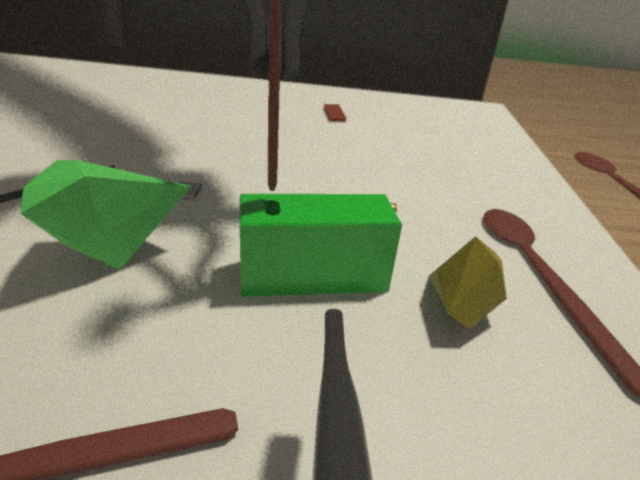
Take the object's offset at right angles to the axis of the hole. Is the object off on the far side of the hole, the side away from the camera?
Yes
